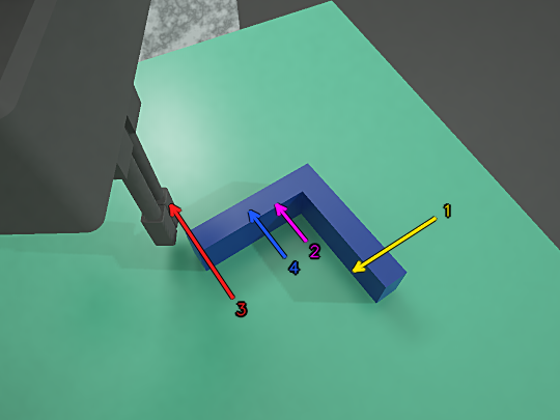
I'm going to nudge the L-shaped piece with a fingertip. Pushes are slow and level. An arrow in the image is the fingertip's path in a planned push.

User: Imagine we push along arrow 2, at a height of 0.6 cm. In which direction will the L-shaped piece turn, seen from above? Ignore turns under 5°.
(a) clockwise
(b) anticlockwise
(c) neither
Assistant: c

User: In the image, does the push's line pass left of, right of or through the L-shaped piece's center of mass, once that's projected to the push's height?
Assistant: Through it

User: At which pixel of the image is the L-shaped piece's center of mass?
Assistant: (299, 227)

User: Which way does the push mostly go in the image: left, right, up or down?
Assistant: up

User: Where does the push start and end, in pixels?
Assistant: From (305, 240) to (276, 205)
